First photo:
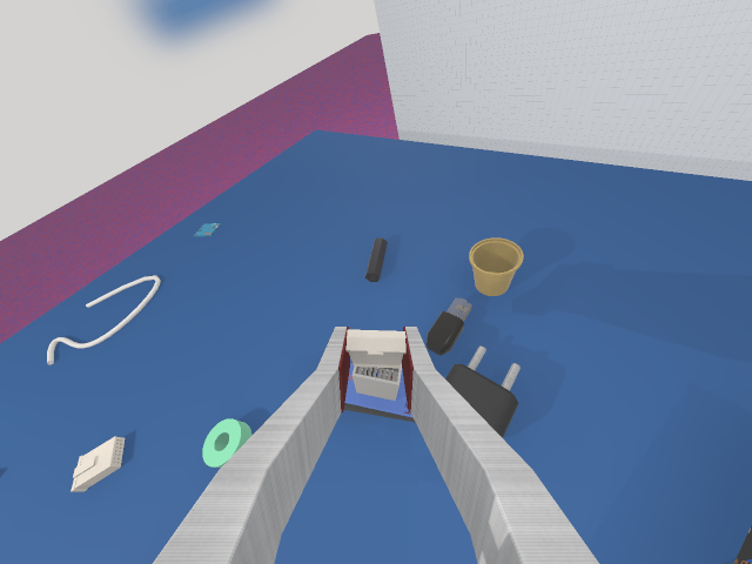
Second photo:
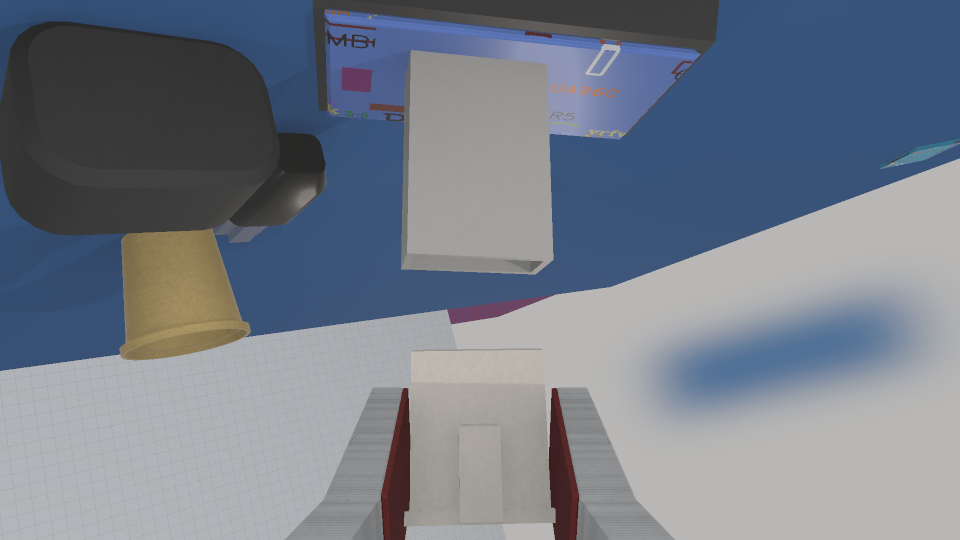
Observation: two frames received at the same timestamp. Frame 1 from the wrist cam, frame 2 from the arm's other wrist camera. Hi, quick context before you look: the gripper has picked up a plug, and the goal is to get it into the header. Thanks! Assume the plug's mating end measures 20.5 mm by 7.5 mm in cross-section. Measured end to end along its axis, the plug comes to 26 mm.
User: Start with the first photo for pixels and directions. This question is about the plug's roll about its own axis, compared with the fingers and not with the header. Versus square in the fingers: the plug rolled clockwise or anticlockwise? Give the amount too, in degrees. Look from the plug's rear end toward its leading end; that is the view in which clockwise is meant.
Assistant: 2 degrees clockwise
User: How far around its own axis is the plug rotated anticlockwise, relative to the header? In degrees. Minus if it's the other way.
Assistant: 9
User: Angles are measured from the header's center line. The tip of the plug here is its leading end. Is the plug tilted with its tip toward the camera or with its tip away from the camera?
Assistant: It's tilted 5° with its tip away from the camera.
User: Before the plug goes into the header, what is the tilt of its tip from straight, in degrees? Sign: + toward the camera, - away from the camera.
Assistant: -5°
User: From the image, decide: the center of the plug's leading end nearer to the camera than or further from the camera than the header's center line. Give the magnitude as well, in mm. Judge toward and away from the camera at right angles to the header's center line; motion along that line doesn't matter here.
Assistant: 0.1 mm further
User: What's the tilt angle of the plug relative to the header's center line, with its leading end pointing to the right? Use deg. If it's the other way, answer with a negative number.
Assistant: 1
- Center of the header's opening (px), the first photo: (377,369)
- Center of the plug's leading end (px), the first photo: (377,359)
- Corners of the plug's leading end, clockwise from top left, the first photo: (355,350), (399,351), (399,368), (354,366)
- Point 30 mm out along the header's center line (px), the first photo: (377,346)
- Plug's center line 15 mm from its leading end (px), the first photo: (376,349)
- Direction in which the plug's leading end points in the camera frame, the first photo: [0.02, 0.52, 0.85]
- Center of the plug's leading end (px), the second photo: (476,353)
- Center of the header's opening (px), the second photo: (475,264)
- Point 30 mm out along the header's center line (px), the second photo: (476,452)
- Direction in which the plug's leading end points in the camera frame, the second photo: [-0.02, -0.95, 0.31]
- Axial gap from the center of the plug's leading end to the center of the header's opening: 14.7 mm
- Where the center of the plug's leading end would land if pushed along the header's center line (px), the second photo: (476,264)
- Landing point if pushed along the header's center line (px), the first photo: (377,369)
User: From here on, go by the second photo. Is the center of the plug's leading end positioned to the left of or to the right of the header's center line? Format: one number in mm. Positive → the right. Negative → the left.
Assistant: 0.1
